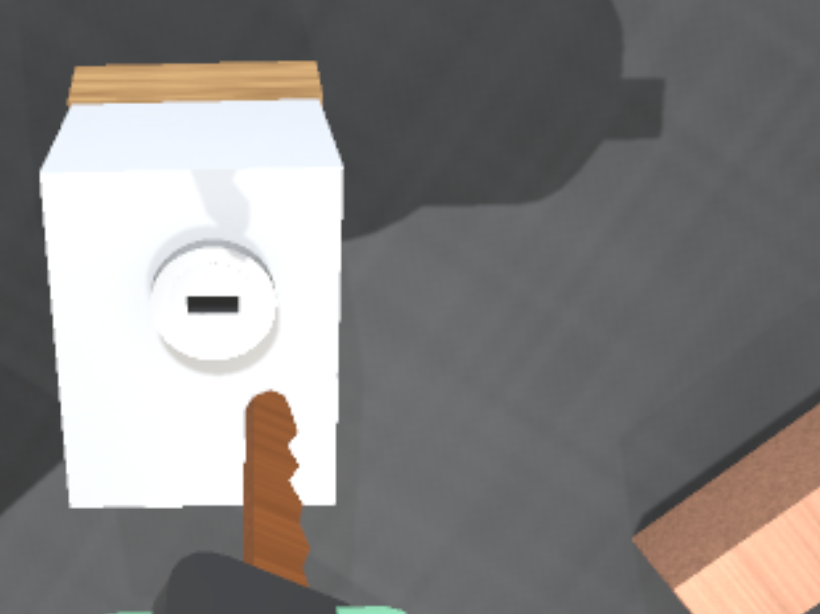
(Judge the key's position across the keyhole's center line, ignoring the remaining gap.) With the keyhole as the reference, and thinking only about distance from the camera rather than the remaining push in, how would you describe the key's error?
Further from the camera than the target
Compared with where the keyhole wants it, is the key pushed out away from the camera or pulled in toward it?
Pushed out
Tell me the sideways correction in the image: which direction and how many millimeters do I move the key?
Left, 7.6 mm
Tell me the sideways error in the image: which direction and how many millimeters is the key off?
Right, 7.6 mm
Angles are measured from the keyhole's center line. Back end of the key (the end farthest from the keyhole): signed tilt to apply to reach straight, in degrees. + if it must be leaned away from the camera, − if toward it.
-5.3°
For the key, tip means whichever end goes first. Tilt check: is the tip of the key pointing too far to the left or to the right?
right
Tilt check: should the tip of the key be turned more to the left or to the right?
left
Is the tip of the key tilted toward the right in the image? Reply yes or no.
yes
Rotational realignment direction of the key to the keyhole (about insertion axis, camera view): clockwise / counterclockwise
counterclockwise
